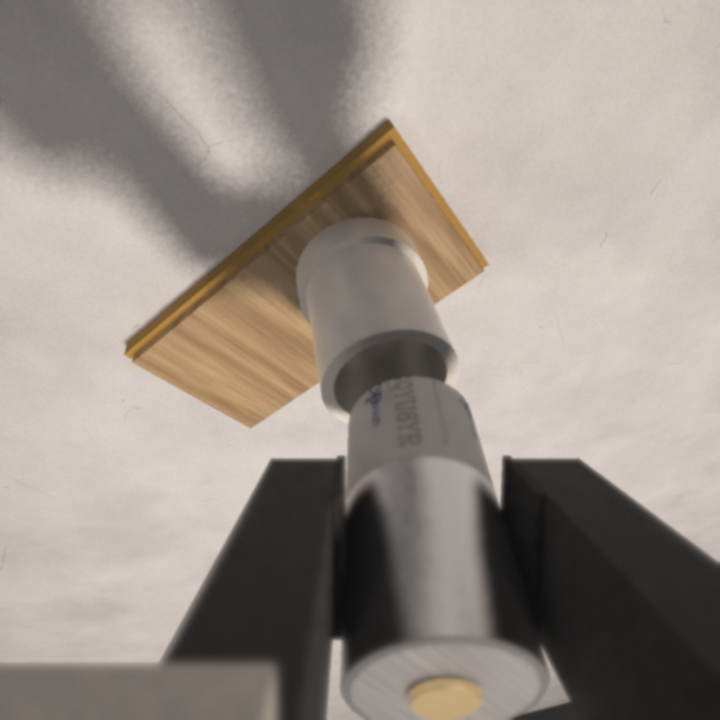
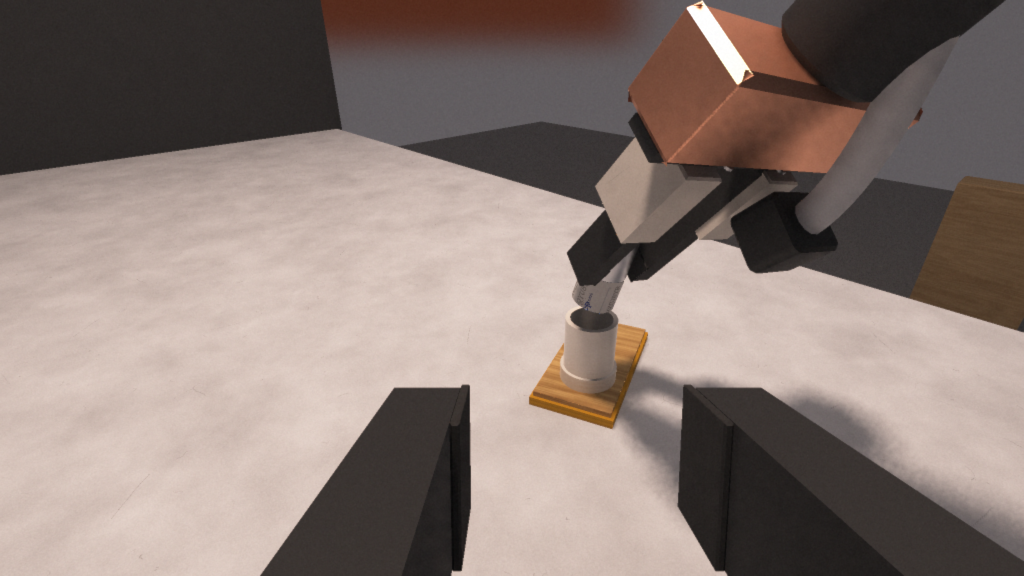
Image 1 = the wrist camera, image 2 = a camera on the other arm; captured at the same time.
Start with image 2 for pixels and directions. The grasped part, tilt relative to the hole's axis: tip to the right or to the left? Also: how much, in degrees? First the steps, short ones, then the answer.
Tip at (592, 300)
10 mm back along its center line: (597, 287)
If it were straight, that would be at (593, 286)
The difference has a component of 4.2 px to the right
At about 1.7 px/mm, that's 4.2 / 1.7 = 2.5 mm
Its tail end leans asin(2.5 / 10) = 14° that way, so its tip points to the left
=> Left, 14°
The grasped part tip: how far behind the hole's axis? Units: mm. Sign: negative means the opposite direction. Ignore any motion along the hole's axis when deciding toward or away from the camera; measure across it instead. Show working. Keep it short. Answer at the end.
Image 2: tip at (592, 300), hole at (591, 318)
Image 1: tip at (409, 425), hole at (391, 383)
Let g be the gap along the axis, d the offset away from image 2's camera, and s the offset to the right in image 2
s ≈ -0.4 mm
In image 2 it looks 10.6 mm out along the axis: 0.86 g + 0.52 d = 10.6
In image 1 it looks 1.3 mm across the axis (right is positive): -0.79 d - 0.61 s = 1.3
Solving: g = 13.1 mm, d = -1.3 mm
=> -1.3
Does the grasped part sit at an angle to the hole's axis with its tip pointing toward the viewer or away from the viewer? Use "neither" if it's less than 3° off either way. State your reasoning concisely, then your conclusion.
Tip at (592, 300)
10 mm back along its center line: (597, 287)
If it were straight, that would be at (593, 286)
The difference has a component of 0.3 px toward the viewer
At about 0.78 px/mm, that's 0.3 / 0.78 = 0.4 mm
Its tail end leans asin(0.4 / 10) = 2° that way, so its tip points away from the viewer
=> neither
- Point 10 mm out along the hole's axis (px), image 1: (401, 417)
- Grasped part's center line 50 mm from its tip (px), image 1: (444, 692)
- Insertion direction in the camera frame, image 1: [-0.17, -0.69, 0.70]
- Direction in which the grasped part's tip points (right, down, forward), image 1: [0.00, -0.55, 0.83]
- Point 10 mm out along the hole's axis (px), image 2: (592, 304)
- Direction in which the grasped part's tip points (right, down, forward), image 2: [-0.23, 0.82, 0.53]
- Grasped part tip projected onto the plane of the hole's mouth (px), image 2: (591, 319)
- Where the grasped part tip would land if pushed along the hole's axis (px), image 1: (396, 380)
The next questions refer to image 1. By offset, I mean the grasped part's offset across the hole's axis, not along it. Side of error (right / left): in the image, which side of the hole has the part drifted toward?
Right
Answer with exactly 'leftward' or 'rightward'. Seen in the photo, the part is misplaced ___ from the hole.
rightward
